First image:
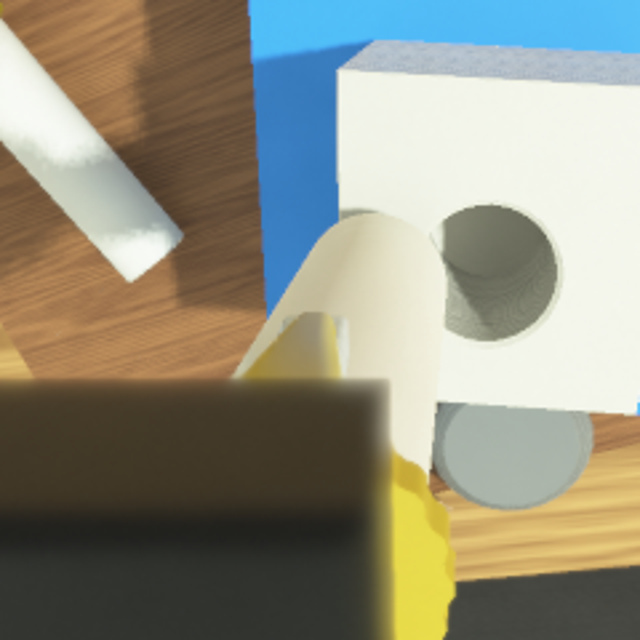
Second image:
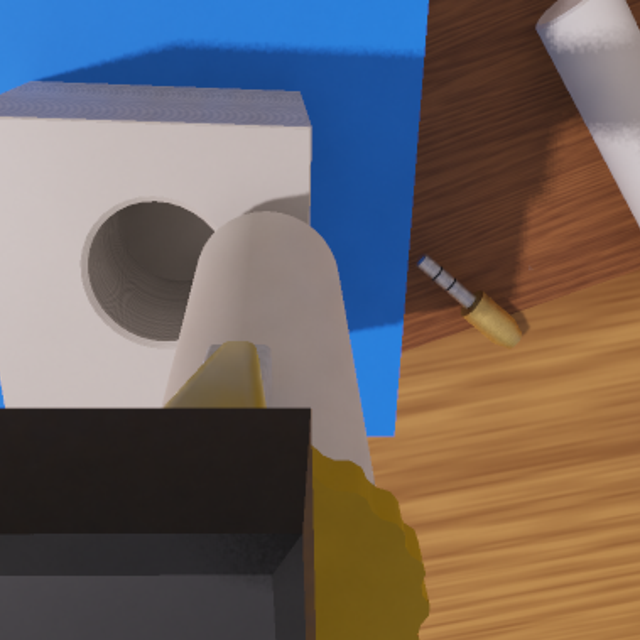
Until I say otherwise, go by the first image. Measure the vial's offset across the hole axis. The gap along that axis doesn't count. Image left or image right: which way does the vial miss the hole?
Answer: Image left
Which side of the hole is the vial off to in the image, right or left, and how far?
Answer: Left, 22.0 mm
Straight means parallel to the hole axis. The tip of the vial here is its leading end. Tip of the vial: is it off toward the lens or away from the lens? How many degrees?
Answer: Away from the lens, 2.3°
